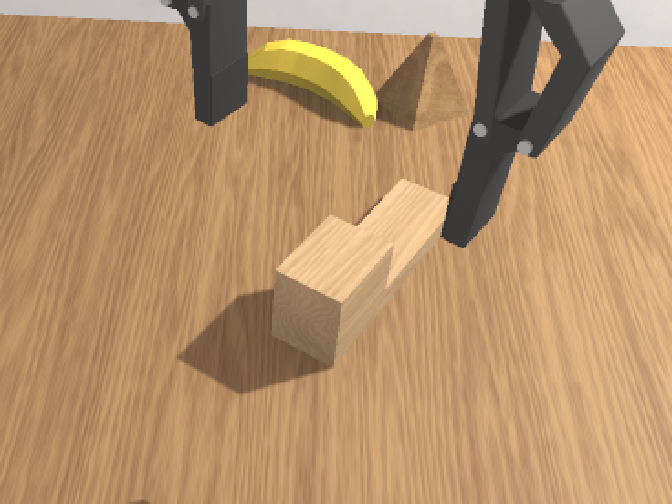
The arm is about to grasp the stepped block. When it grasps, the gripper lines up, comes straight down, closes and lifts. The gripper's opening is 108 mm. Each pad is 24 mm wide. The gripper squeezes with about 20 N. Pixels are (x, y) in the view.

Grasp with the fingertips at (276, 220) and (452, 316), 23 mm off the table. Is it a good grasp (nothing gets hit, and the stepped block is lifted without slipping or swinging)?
Yes
